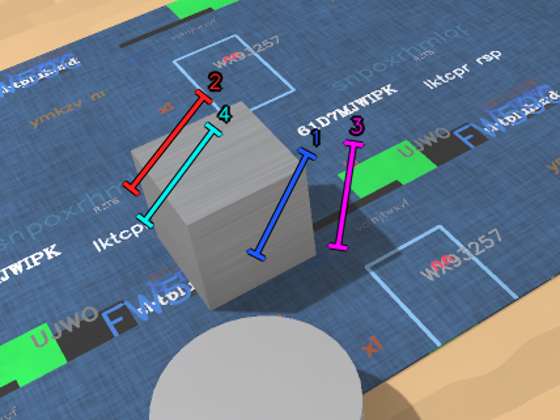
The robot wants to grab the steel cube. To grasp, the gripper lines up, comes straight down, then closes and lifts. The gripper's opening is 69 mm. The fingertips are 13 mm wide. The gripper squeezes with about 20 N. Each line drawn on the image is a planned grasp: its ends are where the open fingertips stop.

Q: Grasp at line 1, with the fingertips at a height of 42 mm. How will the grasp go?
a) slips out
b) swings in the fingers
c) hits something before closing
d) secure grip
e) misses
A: a
